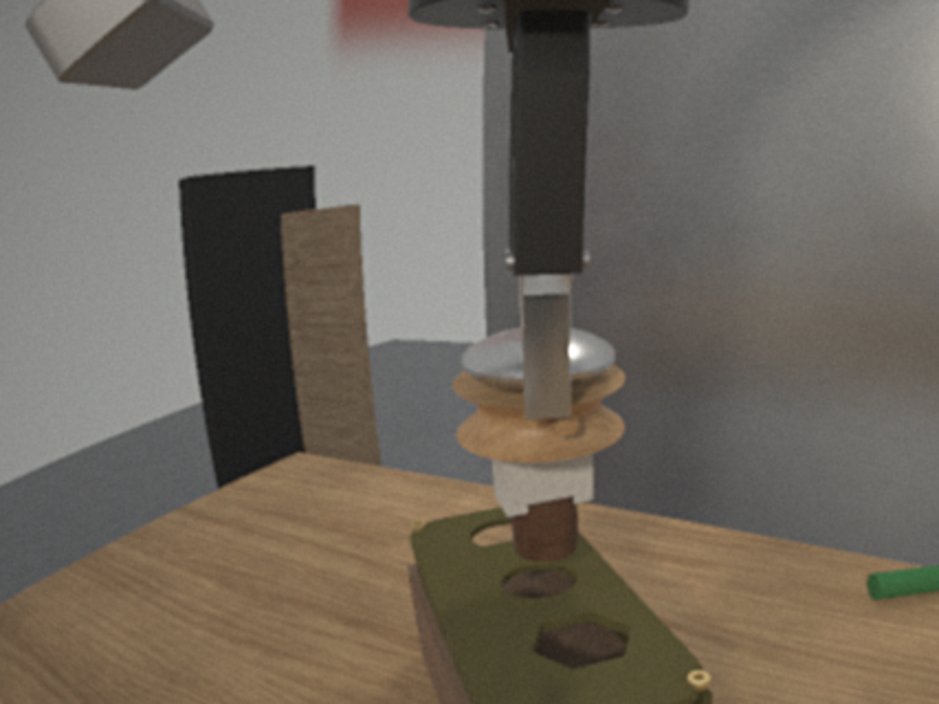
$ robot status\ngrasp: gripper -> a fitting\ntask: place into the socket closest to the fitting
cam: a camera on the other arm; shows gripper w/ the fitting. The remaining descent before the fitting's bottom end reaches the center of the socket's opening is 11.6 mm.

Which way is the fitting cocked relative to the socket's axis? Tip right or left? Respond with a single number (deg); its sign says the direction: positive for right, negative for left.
-0.5

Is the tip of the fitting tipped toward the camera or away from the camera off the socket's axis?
away

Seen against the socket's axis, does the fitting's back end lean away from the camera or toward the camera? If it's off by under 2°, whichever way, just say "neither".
toward

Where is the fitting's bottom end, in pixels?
(545, 545)

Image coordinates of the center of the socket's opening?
(538, 578)

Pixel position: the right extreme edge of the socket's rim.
(575, 575)

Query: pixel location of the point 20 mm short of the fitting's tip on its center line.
(543, 495)

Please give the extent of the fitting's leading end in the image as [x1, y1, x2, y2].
[515, 530, 577, 562]

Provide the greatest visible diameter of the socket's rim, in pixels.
73

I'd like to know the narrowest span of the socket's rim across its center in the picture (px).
34

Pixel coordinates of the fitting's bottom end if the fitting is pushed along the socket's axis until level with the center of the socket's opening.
(548, 574)

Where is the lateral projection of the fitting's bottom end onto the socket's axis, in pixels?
(536, 549)
